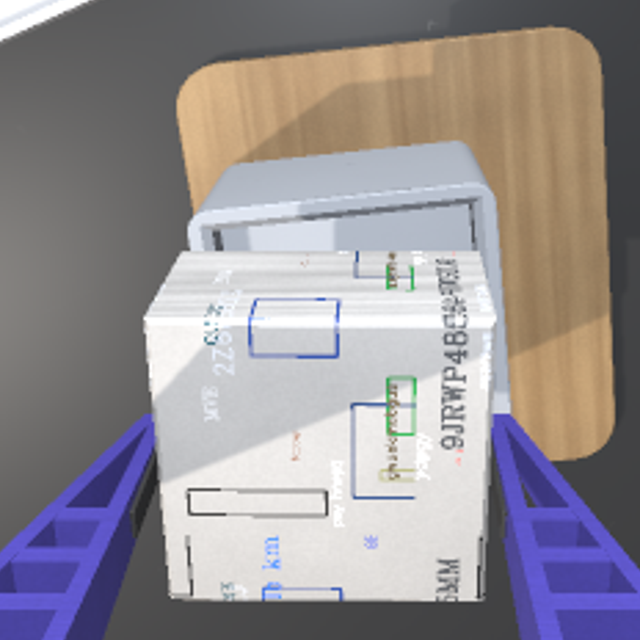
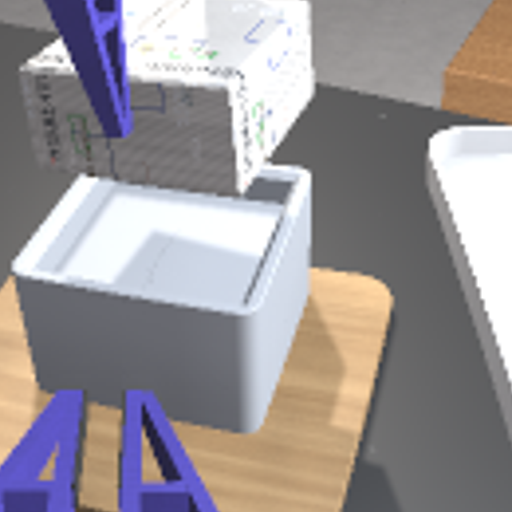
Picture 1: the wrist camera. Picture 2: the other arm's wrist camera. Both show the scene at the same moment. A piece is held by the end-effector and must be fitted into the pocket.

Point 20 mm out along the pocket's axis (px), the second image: [163, 154]
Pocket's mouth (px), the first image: [356, 340]

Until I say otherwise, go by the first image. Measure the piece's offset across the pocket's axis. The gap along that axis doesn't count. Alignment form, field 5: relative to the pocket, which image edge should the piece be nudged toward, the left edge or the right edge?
Right edge

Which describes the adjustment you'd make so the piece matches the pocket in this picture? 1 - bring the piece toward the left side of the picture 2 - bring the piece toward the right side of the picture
2
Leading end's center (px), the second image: [181, 132]
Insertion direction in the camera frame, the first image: [-0.01, -0.27, 0.96]
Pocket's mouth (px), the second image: [168, 218]

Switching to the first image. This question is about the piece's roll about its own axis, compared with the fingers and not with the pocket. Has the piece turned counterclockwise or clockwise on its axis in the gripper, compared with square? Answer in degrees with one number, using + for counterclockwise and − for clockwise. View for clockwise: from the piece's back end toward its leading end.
0
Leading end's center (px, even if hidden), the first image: [333, 379]

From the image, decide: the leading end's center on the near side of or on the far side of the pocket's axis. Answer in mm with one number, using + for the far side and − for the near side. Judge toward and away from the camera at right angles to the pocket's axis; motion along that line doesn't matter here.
-4

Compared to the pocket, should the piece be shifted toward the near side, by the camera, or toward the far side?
Toward the far side, 4 mm.
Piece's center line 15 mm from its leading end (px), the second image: [175, 80]
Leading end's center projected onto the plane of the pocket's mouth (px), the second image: [187, 212]

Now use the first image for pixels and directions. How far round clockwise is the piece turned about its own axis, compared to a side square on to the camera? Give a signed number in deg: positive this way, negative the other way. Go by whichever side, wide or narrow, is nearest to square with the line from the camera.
-6

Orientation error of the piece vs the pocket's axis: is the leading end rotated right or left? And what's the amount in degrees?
1° right

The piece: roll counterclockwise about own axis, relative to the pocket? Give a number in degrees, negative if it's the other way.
-6

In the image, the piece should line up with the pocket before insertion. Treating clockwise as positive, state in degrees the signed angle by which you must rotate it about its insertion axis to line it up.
-6°
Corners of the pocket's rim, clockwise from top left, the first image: [210, 233], [473, 206], [492, 441], [248, 464]
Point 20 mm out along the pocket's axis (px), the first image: [354, 384]
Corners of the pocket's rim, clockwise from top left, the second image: [112, 153], [294, 175], [241, 299], [30, 263]
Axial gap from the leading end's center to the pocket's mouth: 25 mm
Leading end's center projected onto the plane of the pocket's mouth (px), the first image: [338, 325]

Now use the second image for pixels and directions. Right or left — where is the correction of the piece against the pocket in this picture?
Left

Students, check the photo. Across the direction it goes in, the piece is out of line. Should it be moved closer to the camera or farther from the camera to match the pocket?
Closer

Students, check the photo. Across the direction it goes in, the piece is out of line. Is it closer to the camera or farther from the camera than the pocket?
Farther

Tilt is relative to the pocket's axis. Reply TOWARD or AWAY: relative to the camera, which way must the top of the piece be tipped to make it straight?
TOWARD

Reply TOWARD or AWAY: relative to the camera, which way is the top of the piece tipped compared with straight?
AWAY
